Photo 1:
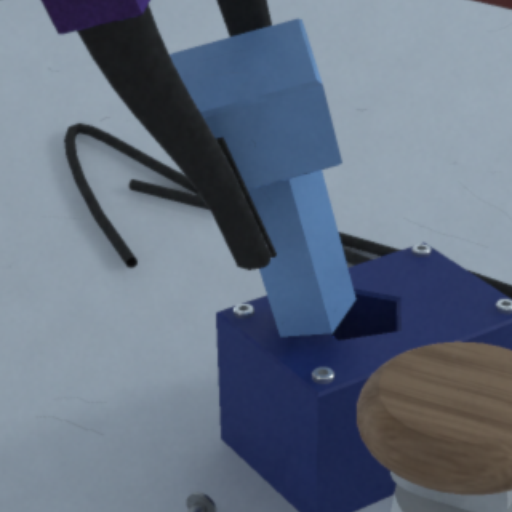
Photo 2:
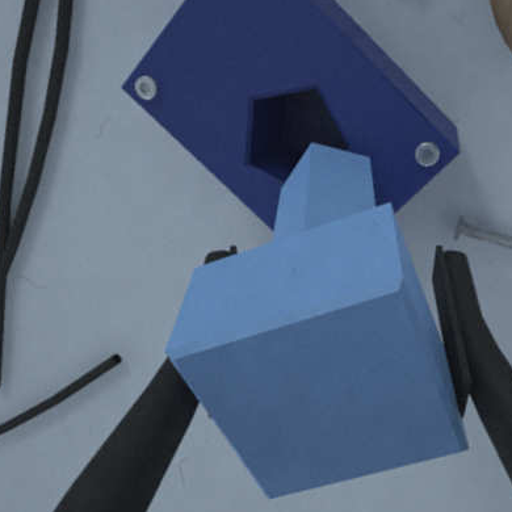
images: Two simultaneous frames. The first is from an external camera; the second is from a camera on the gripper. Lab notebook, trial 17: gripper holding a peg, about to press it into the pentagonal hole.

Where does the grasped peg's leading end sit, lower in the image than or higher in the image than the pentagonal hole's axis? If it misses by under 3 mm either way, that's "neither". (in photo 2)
Lower

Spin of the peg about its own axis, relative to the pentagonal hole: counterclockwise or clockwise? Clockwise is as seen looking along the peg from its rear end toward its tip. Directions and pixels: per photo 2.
Clockwise

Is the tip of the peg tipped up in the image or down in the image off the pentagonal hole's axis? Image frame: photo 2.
Up

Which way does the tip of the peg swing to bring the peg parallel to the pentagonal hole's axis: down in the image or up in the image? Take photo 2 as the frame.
Down

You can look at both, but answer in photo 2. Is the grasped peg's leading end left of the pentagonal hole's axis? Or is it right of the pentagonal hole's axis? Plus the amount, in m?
Right, 0.010 m

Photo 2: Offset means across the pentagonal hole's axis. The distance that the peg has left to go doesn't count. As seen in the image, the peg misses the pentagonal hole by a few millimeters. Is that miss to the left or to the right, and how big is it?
To the right, 10 mm

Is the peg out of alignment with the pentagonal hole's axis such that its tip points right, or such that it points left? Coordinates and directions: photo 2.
Left
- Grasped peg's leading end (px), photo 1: [312, 311]
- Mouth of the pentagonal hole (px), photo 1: [356, 312]
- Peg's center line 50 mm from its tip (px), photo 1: [265, 150]
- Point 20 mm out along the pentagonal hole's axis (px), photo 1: [357, 247]
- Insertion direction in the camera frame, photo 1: [-0.02, 0.81, 0.59]
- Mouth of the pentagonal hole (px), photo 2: [293, 140]
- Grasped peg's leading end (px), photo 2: [330, 186]
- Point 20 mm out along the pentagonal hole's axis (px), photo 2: [272, 155]
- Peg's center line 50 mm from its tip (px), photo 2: [327, 310]
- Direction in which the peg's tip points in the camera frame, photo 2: [0.00, -0.54, 0.84]
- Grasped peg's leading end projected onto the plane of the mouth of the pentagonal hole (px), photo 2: [333, 181]
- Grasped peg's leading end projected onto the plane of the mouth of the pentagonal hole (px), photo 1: [312, 327]
